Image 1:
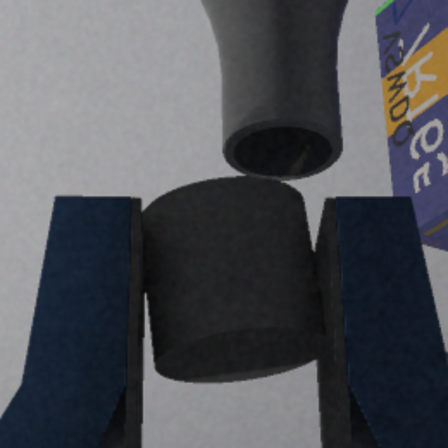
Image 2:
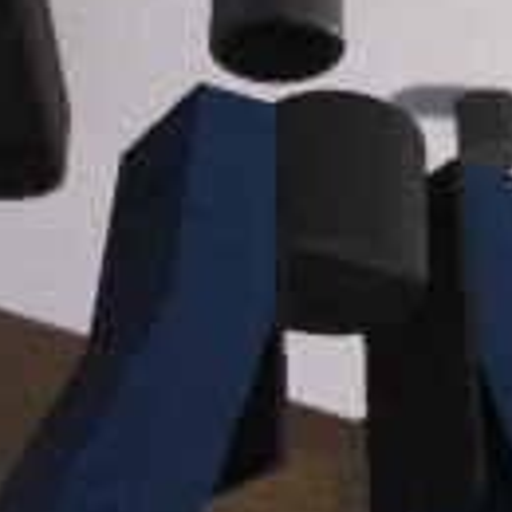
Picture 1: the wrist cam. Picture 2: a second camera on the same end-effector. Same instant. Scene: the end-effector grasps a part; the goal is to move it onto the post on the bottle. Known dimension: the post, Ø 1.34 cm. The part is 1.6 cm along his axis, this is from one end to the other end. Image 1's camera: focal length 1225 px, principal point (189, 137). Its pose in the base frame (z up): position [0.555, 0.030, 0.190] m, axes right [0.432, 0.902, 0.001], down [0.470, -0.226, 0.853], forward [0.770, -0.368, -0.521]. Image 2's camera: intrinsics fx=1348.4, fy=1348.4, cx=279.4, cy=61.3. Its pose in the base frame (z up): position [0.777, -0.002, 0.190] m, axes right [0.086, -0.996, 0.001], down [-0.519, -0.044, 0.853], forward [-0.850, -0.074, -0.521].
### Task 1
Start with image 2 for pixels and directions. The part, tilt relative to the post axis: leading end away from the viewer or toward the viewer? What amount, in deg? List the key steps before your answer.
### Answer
If it were straight, the part would be seen about 62° from end-on
It's seen about 55° from end-on
Its tail end leans 62 - 55 = 7° toward the viewer, so its leading end points away from the viewer
=> away, 7°
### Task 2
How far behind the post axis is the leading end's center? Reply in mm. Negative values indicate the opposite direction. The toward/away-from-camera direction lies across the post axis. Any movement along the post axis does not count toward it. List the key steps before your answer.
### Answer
Image 2: leading end at (334, 143), post at (277, 51)
Image 1: leading end at (221, 211), post at (282, 152)
Let g be the gap along the axis, d the offset away from image 2's camera, and s the offset to the right in image 2
s ≈ 5.5 mm
In image 2 it looks 9.0 mm out along the axis: 0.85 g + 0.53 d - 0.01 s = 9.0
In image 1 it looks 6.0 mm out along the axis: 0.86 g - 0.45 d + 0.23 s = 6.0
Solving: g = 7.9 mm, d = 4.5 mm
=> 4.5
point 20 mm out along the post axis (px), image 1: (290, 319)
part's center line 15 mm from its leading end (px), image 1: (240, 345)
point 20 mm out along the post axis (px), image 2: (277, 239)
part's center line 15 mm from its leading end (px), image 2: (327, 278)
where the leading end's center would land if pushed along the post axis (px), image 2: (332, 73)
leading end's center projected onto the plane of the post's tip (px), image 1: (220, 148)
